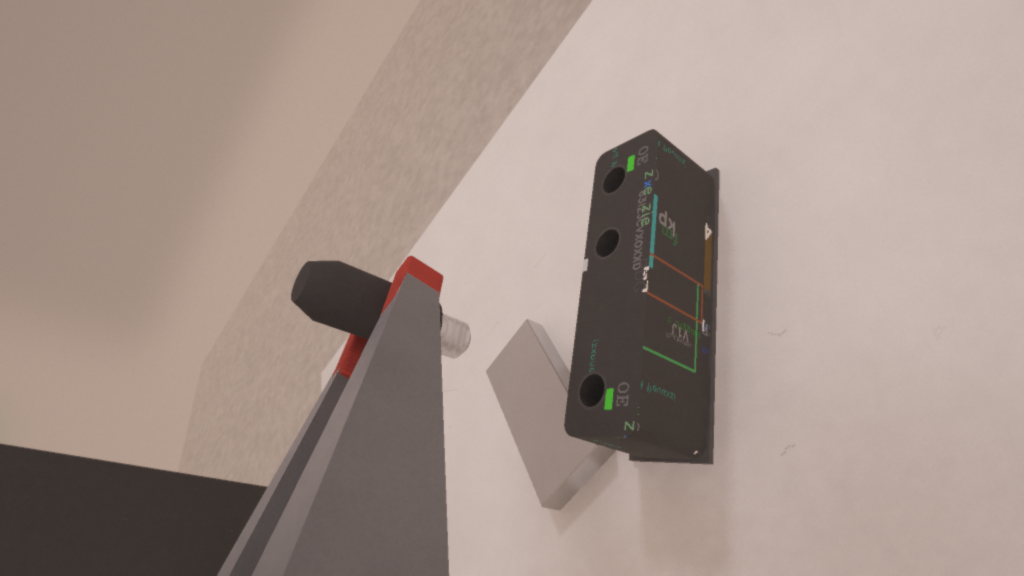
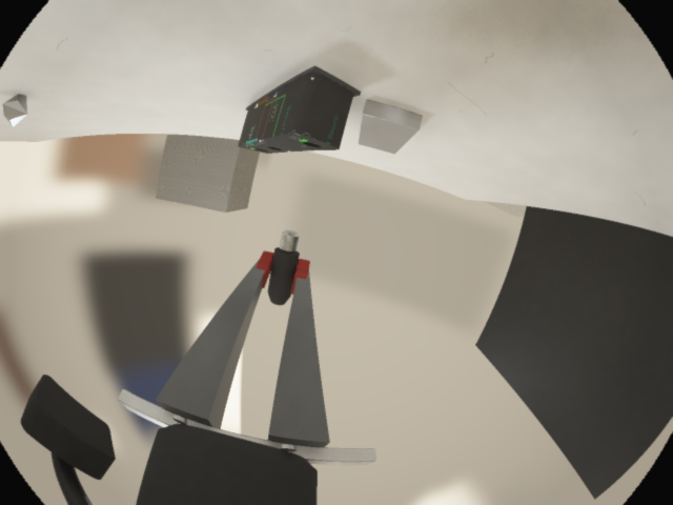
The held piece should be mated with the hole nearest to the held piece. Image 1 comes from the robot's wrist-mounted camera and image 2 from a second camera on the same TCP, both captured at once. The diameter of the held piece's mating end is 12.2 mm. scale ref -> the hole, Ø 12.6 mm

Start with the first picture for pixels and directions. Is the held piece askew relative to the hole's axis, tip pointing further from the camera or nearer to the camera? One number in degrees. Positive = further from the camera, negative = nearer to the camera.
0
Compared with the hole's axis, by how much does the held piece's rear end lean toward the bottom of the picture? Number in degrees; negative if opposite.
0
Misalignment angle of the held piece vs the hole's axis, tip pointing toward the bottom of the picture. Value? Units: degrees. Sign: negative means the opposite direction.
0
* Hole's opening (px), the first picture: [591, 390]
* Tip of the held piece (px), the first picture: [462, 341]
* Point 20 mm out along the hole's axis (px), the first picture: [553, 376]
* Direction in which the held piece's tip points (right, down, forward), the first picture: [0.76, 0.36, 0.55]
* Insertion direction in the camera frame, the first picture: [0.76, 0.35, 0.55]
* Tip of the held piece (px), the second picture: [291, 231]
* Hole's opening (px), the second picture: [311, 144]
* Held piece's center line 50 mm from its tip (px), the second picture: [278, 297]
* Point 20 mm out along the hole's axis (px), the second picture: [304, 173]
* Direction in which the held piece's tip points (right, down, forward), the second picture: [0.24, -0.94, -0.23]
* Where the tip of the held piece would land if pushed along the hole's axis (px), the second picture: [311, 144]
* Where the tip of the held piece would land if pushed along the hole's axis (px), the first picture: [591, 390]
